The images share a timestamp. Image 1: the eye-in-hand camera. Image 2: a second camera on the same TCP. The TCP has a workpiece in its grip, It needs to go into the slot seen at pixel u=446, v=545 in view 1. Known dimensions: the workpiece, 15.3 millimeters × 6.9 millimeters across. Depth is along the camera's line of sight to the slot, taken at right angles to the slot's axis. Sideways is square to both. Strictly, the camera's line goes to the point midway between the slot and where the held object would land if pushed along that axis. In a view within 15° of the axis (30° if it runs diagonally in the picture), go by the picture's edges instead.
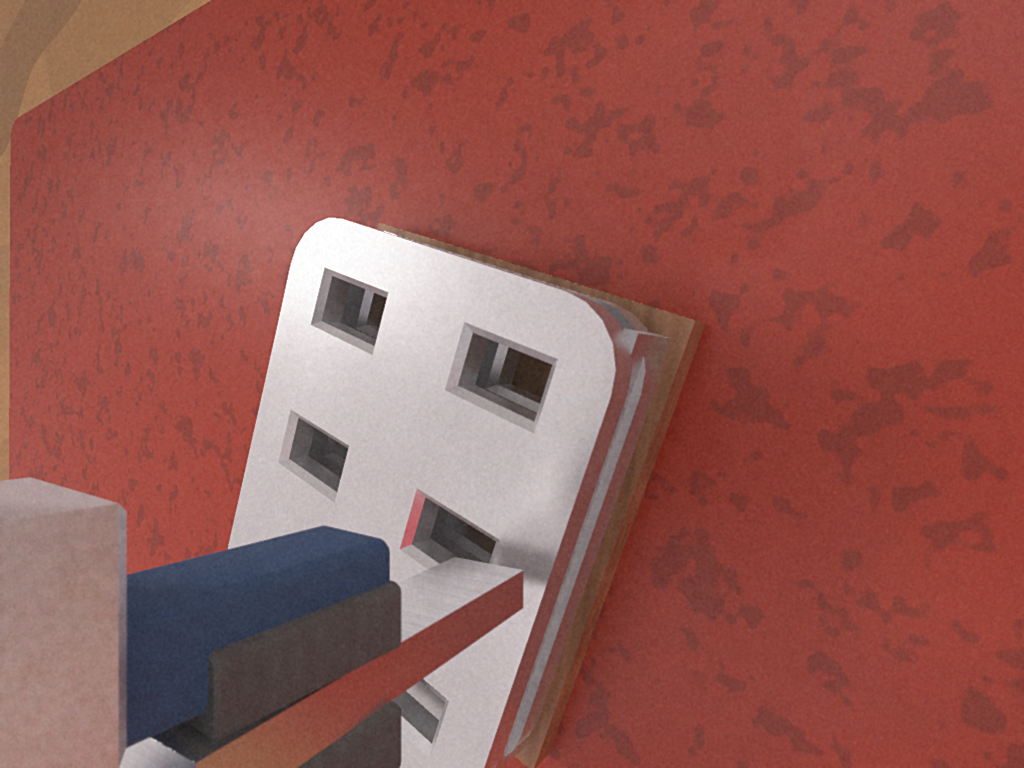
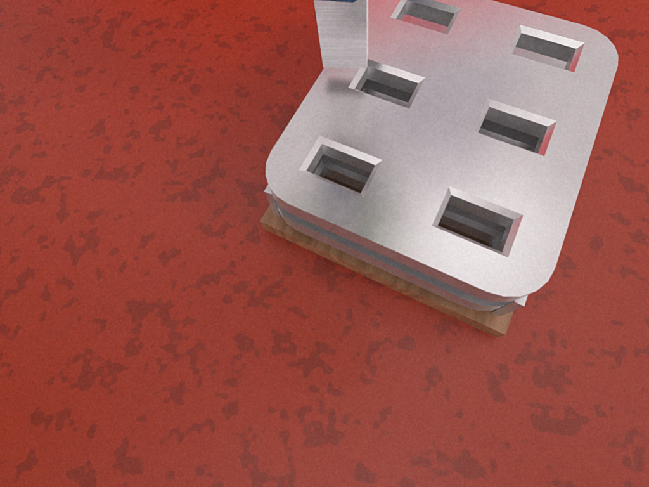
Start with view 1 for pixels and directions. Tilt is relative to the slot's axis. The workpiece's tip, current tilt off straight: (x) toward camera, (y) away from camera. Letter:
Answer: y
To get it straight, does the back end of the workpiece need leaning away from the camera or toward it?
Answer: Away from the camera
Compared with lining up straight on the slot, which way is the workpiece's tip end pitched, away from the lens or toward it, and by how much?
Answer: Away from the lens, 2.6°
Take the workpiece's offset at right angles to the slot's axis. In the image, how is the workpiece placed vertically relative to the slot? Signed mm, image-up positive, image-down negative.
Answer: -9.7 mm
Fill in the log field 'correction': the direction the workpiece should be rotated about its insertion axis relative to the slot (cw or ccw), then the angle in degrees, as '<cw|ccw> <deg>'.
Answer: cw 19.9
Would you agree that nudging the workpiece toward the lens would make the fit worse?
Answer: Yes
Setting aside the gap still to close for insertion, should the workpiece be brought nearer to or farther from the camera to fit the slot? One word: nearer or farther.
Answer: farther
